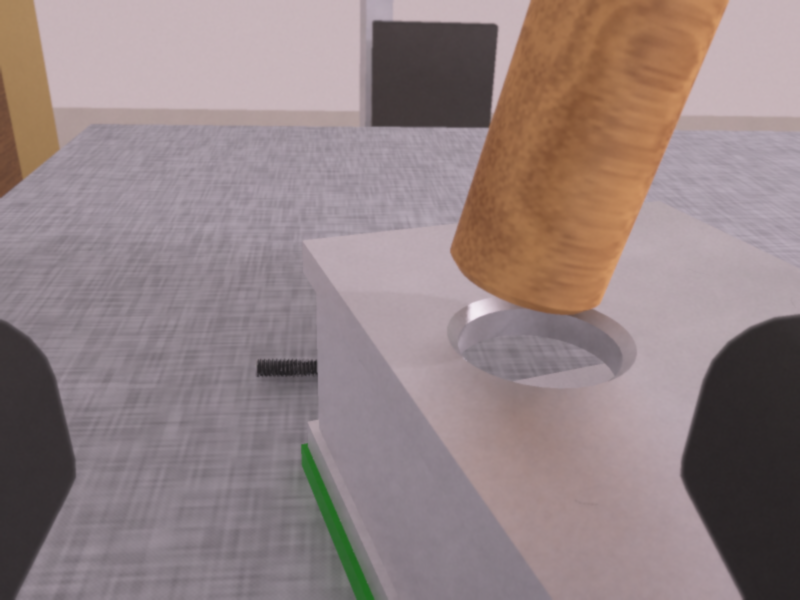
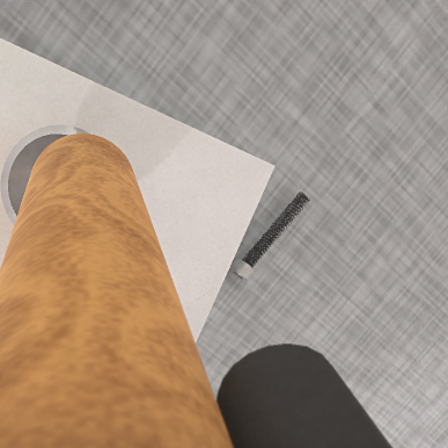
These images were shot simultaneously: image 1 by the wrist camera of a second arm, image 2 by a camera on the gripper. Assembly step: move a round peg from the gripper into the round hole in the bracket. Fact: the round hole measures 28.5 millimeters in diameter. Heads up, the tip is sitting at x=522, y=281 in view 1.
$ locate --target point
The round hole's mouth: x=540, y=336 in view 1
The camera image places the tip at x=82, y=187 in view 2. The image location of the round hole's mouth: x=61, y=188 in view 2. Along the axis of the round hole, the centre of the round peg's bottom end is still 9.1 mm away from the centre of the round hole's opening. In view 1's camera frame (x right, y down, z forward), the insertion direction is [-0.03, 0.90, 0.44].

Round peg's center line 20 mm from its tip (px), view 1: x=563, y=171
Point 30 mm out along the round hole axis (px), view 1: x=562, y=168
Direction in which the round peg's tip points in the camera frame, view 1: [-0.27, 0.88, 0.39]
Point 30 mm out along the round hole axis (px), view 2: x=75, y=196
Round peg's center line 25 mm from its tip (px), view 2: x=83, y=216
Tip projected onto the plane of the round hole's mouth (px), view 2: x=78, y=185
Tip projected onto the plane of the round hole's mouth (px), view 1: x=516, y=328

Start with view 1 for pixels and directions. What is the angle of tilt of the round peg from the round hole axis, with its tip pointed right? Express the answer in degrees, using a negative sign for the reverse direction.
-12.9

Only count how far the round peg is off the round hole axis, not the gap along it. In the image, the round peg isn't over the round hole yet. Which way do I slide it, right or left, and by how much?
Right, 4.2 mm

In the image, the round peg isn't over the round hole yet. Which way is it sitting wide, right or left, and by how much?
Left, 4.2 mm

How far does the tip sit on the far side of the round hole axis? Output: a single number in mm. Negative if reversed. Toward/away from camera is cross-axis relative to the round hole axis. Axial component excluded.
1.9

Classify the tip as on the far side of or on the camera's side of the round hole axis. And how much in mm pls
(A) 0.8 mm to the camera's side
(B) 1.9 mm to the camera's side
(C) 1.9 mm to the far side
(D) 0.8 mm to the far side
C

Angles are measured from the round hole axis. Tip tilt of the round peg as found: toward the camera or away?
As found, the tip is tilted 5.0° toward the camera.
